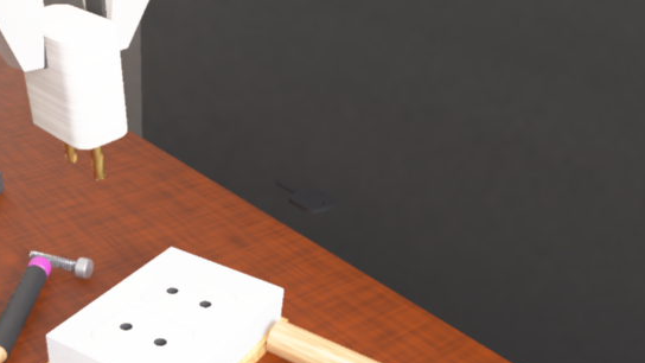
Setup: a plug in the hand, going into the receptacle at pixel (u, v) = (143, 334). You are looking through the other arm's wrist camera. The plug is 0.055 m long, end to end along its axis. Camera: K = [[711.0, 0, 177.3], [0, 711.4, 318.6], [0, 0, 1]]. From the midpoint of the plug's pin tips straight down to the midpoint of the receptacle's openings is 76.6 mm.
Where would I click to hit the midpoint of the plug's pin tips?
(85, 168)
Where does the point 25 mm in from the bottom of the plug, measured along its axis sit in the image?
(76, 106)
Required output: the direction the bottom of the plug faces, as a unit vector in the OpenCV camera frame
[0.05, 0.77, 0.64]
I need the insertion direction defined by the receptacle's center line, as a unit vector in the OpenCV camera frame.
[-0.01, 0.81, 0.59]
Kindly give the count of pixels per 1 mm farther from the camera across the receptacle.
1.4
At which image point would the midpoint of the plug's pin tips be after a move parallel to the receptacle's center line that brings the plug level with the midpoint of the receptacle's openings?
(96, 329)
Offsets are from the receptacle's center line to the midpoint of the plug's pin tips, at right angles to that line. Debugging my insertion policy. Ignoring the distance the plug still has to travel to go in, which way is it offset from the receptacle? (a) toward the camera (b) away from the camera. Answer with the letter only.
b
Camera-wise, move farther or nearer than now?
Nearer
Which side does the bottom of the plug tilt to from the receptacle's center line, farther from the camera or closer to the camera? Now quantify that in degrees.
4 deg farther
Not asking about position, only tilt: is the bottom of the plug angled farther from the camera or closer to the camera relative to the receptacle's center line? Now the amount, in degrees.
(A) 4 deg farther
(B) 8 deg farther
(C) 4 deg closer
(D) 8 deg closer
A
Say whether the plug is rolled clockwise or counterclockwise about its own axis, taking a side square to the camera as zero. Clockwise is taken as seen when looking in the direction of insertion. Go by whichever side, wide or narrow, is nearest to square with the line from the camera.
Counterclockwise
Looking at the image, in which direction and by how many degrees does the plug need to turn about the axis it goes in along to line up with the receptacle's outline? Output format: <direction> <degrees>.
counterclockwise 15
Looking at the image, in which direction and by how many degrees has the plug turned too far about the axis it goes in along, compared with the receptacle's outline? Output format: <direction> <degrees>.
clockwise 15
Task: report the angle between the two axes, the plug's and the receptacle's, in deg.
5
